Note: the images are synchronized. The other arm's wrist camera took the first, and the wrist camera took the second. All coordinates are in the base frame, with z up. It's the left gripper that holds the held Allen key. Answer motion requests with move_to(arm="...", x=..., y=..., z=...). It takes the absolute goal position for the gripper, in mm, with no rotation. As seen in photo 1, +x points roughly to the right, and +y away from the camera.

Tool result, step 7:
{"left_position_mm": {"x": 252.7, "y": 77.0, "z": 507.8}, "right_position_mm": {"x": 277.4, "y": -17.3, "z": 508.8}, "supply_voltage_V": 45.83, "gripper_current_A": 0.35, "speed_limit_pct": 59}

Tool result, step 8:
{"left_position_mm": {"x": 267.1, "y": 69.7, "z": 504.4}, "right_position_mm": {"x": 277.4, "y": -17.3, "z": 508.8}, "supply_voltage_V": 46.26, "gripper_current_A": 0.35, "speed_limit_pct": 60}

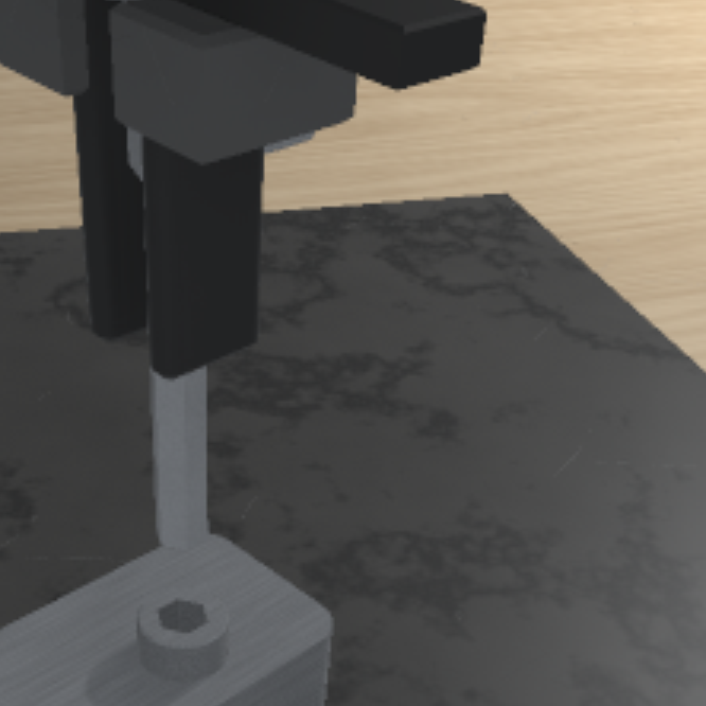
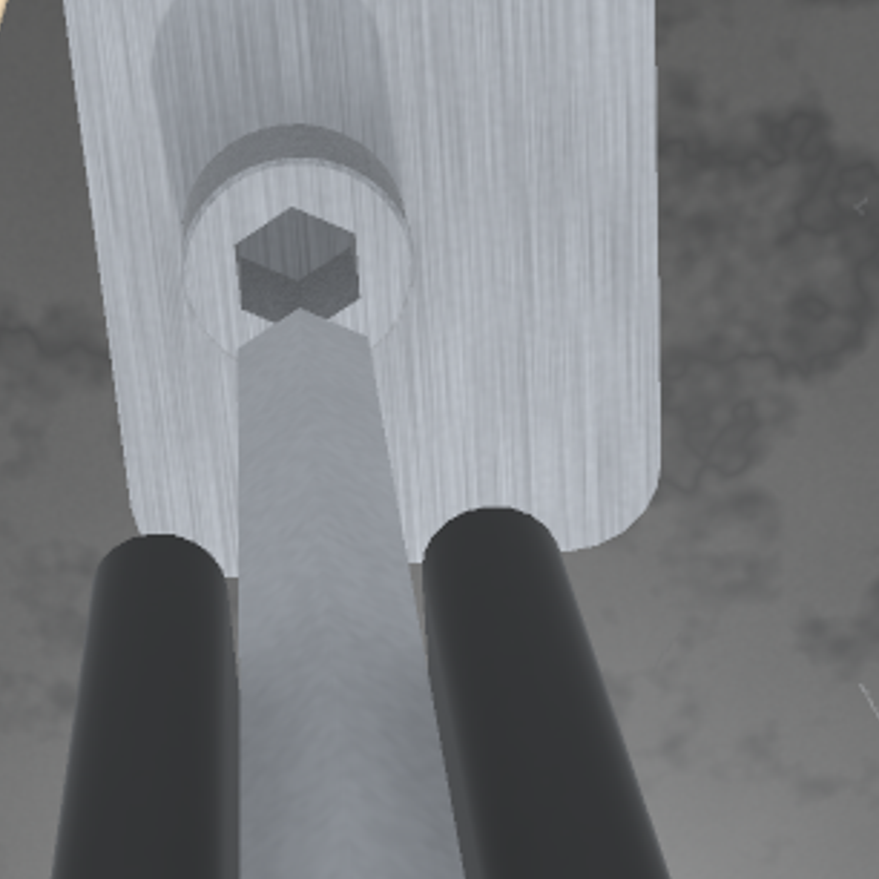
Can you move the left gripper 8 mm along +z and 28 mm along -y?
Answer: move_to(arm="left", x=267.1, y=41.7, z=512.4)
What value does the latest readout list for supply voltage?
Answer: 46.26 V
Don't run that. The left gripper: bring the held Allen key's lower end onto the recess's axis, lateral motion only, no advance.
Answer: move_to(arm="left", x=267.0, y=69.8, z=504.4)
